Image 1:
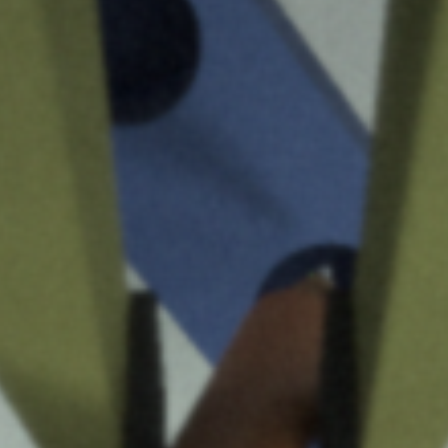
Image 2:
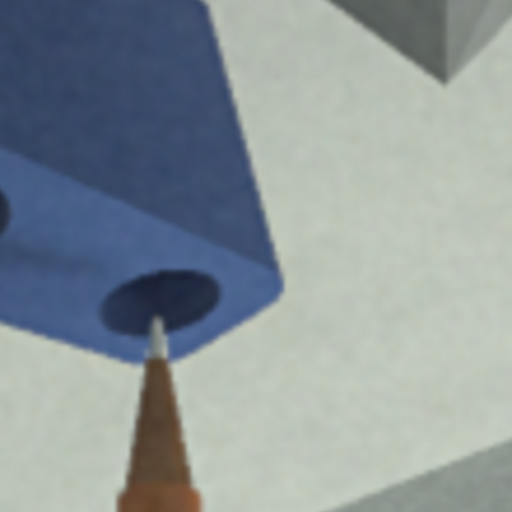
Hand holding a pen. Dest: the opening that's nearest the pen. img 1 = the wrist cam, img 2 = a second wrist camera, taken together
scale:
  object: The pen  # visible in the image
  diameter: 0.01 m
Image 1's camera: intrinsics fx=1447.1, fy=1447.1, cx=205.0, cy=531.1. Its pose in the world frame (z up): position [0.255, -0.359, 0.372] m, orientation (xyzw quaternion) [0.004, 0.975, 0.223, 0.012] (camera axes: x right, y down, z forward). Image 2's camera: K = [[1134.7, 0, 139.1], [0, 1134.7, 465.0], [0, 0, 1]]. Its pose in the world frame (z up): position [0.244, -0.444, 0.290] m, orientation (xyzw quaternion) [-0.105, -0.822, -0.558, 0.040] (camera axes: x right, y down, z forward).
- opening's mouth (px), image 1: (327, 317)
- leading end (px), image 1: (324, 271)
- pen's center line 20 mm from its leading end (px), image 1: (297, 330)
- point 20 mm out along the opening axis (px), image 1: (338, 377)
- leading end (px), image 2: (156, 319)
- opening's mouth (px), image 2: (160, 304)
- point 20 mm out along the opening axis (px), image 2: (190, 438)
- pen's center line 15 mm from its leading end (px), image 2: (158, 429)
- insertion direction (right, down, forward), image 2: [-0.18, -0.91, 0.37]
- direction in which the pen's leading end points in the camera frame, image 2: [-0.01, -0.94, 0.35]
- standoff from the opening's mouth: 6.0 mm
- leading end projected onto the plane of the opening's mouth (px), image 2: (148, 279)
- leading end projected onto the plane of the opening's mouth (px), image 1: (321, 256)

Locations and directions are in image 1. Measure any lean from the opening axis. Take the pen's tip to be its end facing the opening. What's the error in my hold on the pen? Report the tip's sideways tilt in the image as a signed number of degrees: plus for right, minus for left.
10°

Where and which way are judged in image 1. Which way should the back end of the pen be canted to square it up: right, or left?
It should be canted right.

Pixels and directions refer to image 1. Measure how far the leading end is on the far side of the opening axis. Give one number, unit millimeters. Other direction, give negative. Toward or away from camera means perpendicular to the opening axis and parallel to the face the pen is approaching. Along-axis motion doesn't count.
-7.0
